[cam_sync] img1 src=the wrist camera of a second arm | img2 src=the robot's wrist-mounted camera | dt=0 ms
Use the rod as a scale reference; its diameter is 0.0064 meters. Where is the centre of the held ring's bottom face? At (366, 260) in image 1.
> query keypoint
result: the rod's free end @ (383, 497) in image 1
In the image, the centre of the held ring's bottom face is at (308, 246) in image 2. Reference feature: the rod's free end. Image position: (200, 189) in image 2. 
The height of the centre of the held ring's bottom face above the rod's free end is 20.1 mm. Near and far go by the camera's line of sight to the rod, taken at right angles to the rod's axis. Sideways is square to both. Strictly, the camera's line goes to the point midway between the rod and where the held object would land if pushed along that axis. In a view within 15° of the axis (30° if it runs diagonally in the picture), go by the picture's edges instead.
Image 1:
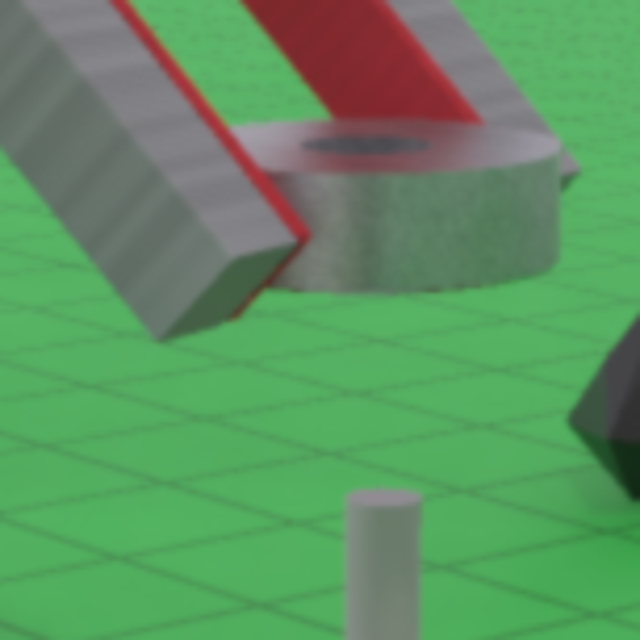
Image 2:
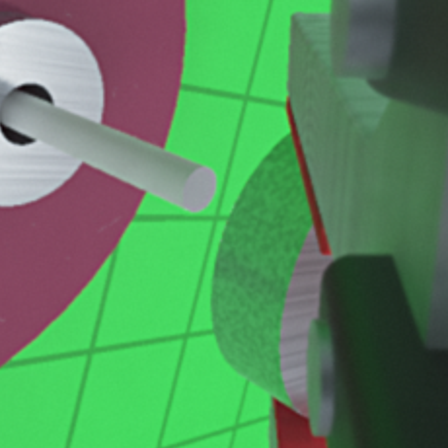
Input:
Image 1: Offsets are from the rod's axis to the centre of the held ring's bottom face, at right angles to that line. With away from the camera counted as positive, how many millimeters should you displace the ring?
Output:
-1 mm

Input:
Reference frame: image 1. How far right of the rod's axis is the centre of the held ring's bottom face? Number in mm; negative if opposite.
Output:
-2

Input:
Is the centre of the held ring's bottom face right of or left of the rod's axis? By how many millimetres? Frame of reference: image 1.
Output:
left, 2 mm
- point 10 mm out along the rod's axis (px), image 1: (384, 381)
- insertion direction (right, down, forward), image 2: [-0.71, -0.22, 0.67]
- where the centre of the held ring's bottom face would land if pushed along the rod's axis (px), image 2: (189, 193)
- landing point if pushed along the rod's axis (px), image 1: (364, 494)
